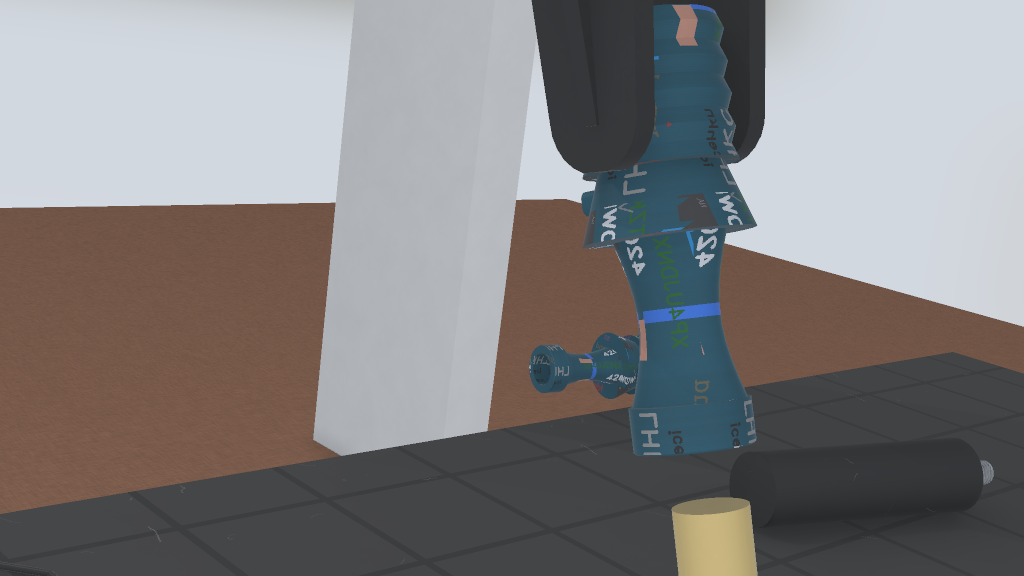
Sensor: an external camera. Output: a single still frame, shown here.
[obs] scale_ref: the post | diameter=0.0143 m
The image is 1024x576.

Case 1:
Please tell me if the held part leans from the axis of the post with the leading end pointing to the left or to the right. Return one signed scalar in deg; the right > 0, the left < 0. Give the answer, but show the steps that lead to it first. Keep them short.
Leading end at [694, 447]
50 mm back along its center line: [661, 177]
If it were straight, that would be at [665, 176]
The difference has a component of 4.2 px to the left
At about 5.49 px/mm, that's 4.2 / 5.49 = 0.8 mm
Its back end leans asin(0.8 / 50) = 1° that way, so its leading end points to the right
So: +1
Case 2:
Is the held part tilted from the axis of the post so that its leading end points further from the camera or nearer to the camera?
nearer
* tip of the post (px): [710, 505]
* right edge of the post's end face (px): [749, 502]
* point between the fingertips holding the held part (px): [664, 167]
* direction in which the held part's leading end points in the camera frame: [0.12, 0.99, -0.04]
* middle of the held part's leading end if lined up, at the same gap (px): [704, 447]
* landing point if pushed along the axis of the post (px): [701, 505]
